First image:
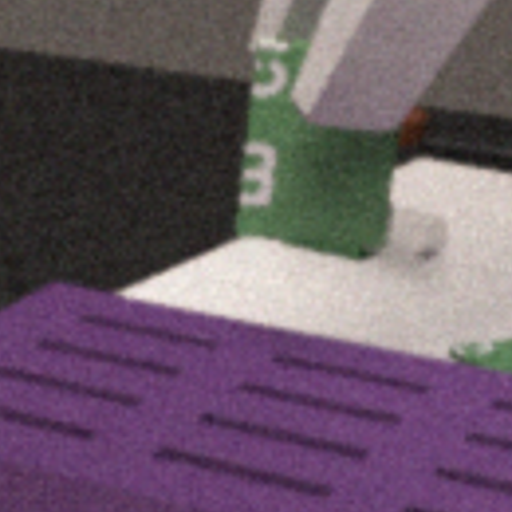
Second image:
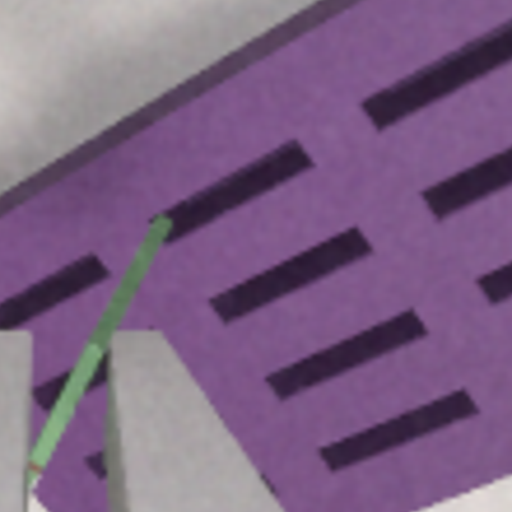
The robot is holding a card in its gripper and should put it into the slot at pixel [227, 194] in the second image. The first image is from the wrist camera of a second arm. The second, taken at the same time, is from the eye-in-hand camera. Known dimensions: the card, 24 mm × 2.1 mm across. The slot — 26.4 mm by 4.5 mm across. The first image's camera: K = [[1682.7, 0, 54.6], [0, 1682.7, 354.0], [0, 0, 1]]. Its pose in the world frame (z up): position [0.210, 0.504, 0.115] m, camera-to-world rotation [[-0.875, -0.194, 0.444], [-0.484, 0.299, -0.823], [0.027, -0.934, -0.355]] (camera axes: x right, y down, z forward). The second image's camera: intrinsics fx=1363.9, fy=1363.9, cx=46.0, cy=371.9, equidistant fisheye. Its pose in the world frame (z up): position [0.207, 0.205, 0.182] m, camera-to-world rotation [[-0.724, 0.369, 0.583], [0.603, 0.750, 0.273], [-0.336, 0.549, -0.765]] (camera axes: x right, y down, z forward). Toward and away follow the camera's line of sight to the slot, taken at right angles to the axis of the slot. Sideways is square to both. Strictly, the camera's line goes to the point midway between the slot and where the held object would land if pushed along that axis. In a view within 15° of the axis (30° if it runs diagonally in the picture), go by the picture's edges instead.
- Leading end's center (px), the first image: (308, 240)
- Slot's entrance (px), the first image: (350, 371)
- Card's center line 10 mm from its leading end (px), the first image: (316, 181)
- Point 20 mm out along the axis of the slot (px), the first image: (361, 255)
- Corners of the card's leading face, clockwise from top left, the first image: (235, 233), (380, 243), (383, 247), (236, 237)
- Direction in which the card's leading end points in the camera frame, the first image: [-0.07, 0.93, 0.37]
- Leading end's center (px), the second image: (129, 288)
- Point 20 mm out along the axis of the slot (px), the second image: (192, 263)
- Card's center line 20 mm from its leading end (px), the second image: (85, 368)
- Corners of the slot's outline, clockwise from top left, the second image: (146, 221), (295, 139), (313, 165), (164, 245)
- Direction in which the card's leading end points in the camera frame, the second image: [0.31, -0.53, 0.79]
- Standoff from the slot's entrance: 20.6 mm
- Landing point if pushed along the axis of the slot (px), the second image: (170, 216)
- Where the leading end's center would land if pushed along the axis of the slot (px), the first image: (299, 358)
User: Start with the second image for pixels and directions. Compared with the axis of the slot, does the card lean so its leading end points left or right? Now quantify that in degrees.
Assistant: Left, 1°
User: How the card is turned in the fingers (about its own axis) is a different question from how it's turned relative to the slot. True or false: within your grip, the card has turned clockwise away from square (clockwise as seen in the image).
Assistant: True
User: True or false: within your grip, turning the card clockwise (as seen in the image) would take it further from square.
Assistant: True
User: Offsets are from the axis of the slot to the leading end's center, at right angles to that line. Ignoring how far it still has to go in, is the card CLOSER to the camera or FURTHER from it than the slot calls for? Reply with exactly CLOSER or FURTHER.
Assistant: FURTHER
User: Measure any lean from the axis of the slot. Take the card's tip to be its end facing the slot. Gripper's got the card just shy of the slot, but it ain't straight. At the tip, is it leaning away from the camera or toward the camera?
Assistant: Away
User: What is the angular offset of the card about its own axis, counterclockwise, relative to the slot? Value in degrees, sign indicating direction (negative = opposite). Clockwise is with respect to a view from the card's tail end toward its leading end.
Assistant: 29
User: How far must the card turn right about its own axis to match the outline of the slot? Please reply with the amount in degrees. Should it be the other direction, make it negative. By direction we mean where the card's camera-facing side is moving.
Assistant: 29
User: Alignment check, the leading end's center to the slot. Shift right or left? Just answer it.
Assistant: Right
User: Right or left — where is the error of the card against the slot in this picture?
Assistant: Left
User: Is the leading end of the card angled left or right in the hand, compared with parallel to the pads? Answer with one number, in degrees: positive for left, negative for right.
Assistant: -18
